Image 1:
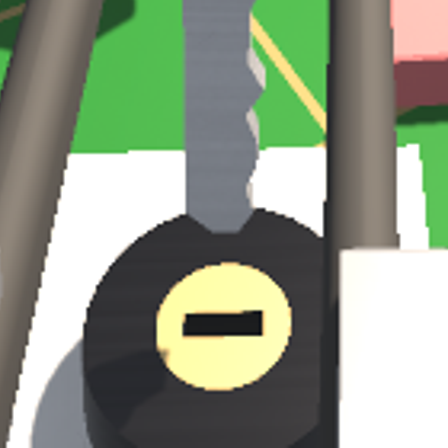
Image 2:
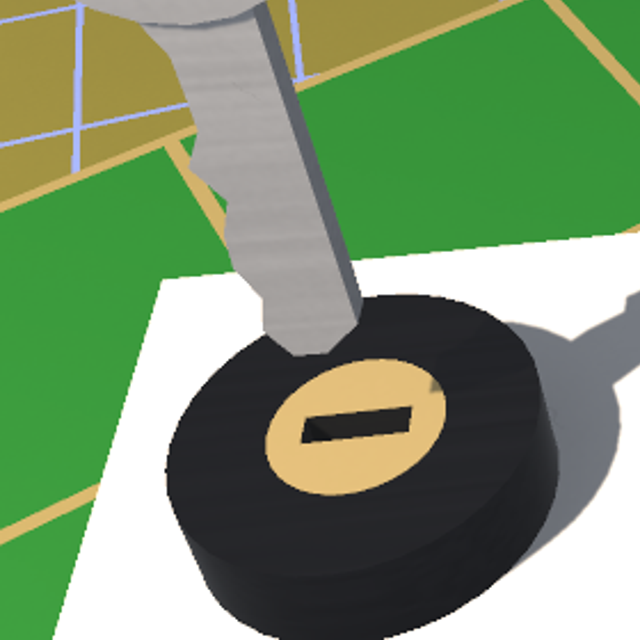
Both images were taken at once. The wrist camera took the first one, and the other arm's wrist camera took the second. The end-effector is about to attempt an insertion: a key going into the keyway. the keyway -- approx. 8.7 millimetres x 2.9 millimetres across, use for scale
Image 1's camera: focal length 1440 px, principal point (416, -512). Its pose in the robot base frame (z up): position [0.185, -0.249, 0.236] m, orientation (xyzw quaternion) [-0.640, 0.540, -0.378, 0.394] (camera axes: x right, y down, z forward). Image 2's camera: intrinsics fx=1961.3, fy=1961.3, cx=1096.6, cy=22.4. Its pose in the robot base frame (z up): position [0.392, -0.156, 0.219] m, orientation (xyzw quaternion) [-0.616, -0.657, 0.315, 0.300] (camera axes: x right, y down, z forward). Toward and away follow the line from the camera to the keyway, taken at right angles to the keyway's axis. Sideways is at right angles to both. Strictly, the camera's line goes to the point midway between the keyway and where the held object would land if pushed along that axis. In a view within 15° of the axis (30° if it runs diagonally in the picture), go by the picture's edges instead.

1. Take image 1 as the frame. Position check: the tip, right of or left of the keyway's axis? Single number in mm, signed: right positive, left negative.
0.2
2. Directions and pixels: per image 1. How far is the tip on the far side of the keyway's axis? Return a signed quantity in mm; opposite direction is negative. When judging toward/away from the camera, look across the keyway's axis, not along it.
2.4
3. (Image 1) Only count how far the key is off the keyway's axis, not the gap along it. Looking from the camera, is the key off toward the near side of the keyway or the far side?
Far side
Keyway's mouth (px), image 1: (223, 324)
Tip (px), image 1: (226, 221)
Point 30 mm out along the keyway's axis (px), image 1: (225, 120)
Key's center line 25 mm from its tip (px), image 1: (227, 43)
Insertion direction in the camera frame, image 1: [-0.06, 0.91, 0.40]
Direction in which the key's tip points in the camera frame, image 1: [-0.06, 0.91, 0.40]
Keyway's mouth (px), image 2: (356, 425)
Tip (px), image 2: (314, 342)
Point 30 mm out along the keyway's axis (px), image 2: (264, 159)
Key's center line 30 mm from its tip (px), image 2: (208, 46)
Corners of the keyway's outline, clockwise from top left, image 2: (305, 417), (412, 405), (408, 432), (299, 444)
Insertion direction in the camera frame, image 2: [-0.01, 0.78, 0.62]
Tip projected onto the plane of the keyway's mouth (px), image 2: (351, 447)
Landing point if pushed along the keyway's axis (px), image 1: (225, 304)
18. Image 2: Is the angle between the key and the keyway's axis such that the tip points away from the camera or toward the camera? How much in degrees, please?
0°
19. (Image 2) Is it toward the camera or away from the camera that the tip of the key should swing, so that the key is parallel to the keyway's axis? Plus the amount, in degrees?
0°
